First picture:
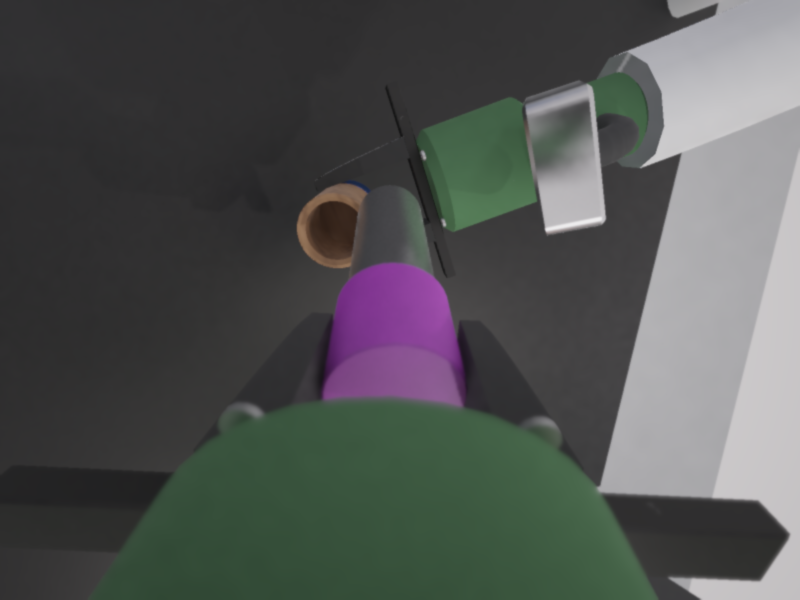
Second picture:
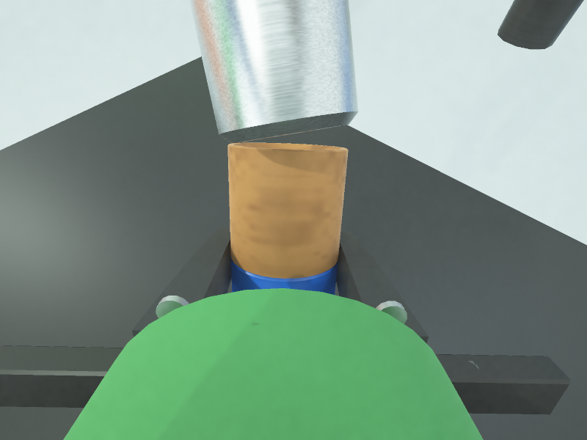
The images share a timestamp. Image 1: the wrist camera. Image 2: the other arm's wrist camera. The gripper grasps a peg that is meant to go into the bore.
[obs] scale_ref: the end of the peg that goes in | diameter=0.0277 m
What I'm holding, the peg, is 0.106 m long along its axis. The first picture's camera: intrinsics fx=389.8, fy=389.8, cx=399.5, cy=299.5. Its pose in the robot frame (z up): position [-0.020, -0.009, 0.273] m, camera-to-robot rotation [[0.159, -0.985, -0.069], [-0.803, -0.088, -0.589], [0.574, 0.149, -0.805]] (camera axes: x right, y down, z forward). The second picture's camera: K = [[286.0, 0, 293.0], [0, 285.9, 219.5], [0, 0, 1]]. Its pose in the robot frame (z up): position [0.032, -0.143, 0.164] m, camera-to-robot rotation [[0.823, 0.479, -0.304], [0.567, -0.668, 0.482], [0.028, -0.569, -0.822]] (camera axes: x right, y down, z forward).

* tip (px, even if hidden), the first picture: [389, 214]
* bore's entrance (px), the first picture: [334, 232]
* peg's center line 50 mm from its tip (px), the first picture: [391, 271]
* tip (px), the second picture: [289, 134]
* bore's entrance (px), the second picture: [288, 145]
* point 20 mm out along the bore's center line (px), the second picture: [290, 71]
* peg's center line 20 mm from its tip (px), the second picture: [272, 21]
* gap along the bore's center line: 4 mm
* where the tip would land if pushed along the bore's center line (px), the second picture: [289, 152]
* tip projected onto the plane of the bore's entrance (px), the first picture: [390, 212]
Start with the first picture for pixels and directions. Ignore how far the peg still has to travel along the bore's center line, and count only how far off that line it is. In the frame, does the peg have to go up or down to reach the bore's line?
It has to go down in the frame.
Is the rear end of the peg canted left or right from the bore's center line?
right
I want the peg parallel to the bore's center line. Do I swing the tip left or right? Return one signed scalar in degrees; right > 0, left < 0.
3
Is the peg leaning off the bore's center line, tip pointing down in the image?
no
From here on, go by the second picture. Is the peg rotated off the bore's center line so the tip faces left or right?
right
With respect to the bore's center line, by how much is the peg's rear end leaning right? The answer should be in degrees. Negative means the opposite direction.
-11
